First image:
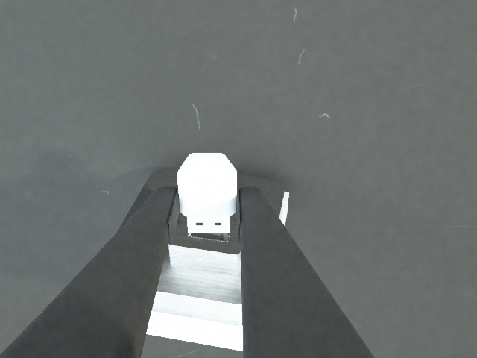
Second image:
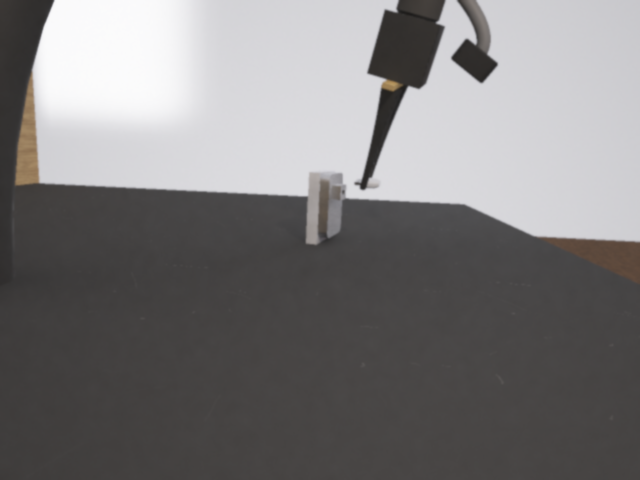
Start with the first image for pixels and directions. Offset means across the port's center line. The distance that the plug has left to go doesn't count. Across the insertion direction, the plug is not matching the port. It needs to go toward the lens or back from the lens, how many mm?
Back from the lens, 13.6 mm.
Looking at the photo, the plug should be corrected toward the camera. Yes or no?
No
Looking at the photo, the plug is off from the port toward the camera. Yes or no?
Yes
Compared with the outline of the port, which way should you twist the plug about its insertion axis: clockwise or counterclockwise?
Twist it clockwise.
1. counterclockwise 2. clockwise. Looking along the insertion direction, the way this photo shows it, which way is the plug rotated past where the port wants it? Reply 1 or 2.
1
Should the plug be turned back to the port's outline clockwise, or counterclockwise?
clockwise
